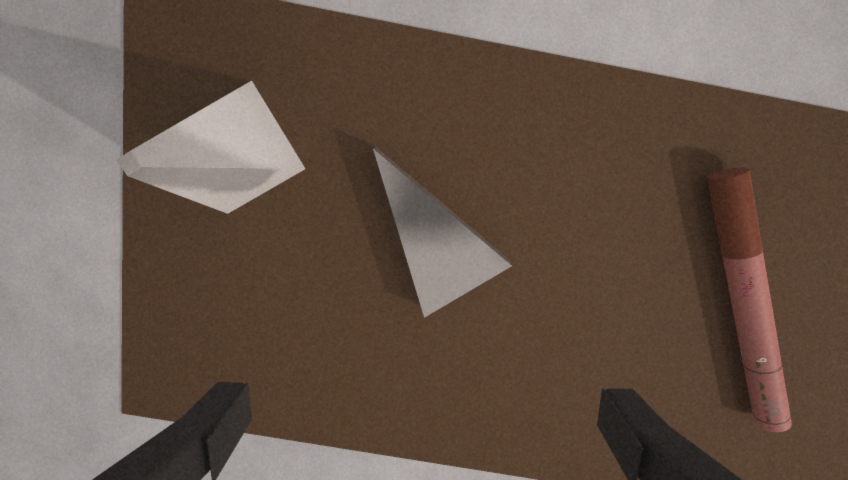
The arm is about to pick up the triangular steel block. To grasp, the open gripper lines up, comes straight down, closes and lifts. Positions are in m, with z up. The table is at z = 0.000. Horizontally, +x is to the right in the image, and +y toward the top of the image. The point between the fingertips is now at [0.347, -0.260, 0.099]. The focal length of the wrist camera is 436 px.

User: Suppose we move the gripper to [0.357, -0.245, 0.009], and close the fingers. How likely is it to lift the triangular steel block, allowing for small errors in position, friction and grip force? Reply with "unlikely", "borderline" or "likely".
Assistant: likely

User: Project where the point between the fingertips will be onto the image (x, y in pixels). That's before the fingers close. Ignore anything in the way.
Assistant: [447, 263]

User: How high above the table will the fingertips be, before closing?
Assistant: 0.009 m

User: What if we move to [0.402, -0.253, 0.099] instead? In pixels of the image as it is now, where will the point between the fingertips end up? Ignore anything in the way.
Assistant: [614, 384]

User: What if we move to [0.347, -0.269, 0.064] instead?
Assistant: [425, 368]

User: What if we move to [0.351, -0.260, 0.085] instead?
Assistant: [436, 377]

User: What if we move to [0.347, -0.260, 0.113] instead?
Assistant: [423, 436]

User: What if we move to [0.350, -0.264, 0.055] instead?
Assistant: [434, 345]

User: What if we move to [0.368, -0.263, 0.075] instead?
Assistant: [485, 369]
